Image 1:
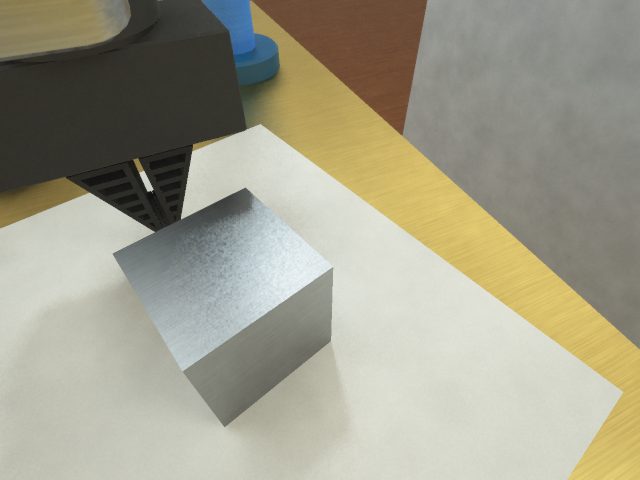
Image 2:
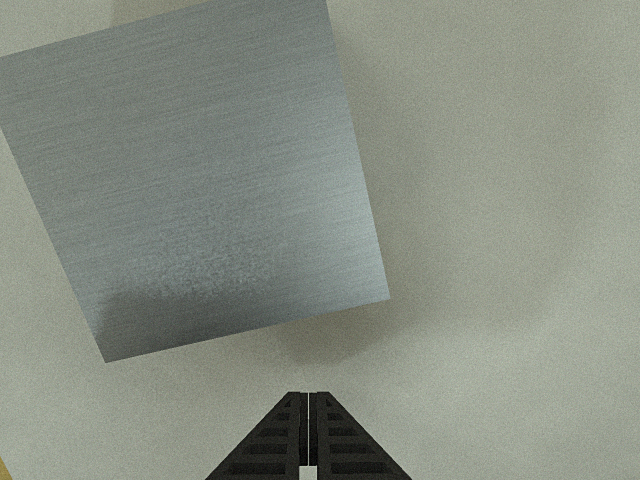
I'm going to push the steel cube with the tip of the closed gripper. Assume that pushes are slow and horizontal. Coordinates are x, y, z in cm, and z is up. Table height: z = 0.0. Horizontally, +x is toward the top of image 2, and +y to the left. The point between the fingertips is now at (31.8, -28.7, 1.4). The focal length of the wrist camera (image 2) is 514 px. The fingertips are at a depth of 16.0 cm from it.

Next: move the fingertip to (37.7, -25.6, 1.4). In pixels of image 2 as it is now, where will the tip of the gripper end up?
(195, 223)

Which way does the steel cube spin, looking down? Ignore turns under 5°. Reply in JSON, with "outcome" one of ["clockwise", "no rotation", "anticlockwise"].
{"outcome": "clockwise"}
